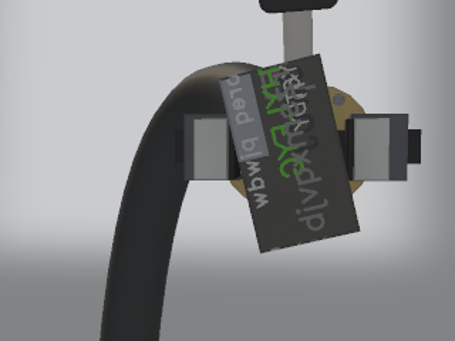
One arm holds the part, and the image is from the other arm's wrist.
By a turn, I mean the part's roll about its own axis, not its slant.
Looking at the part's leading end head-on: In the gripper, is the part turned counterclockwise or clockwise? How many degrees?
13° counterclockwise
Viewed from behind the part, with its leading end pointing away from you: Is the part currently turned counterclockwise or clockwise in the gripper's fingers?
Clockwise
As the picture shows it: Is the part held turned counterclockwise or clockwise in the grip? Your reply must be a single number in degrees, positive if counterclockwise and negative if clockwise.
13
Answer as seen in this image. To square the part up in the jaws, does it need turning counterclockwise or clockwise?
Clockwise
